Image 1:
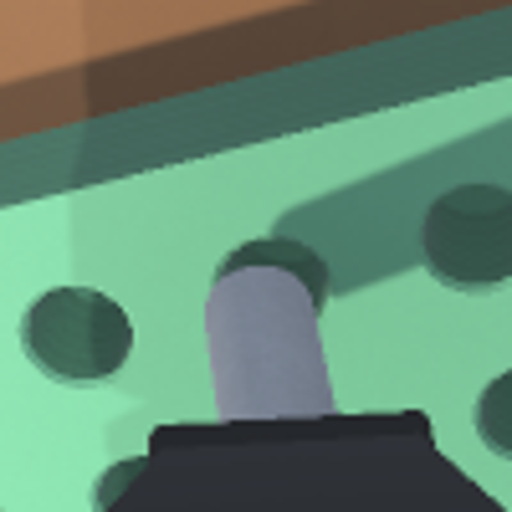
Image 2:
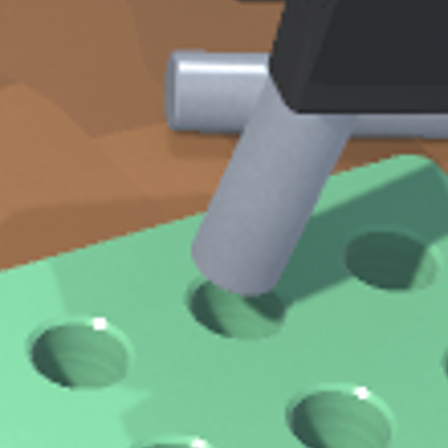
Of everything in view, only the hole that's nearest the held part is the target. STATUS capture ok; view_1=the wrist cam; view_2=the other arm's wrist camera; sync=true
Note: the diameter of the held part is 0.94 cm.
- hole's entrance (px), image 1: [274, 290]
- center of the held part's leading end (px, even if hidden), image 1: [257, 308]
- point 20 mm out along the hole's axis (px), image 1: [252, 406]
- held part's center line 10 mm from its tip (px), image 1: [270, 376]
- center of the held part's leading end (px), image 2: [233, 264]
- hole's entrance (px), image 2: [239, 303]
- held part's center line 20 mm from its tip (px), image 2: [301, 122]
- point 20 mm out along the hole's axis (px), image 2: [264, 150]
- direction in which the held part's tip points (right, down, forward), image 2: [-0.23, 0.75, 0.62]
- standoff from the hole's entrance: 4.8 mm
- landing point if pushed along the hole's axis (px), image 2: [228, 299]
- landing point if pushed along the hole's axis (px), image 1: [263, 282]
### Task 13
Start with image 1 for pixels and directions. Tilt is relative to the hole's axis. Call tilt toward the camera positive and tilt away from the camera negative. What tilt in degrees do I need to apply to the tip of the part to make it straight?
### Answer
-4°
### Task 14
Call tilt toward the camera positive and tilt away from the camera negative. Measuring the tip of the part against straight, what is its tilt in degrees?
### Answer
+4°
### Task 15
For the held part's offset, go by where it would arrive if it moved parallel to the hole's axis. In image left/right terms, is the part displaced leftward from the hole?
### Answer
Yes
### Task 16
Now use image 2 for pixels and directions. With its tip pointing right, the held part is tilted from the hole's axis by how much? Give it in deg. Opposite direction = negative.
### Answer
-12
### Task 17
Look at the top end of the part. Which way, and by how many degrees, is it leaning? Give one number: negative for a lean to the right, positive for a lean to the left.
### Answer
-12°
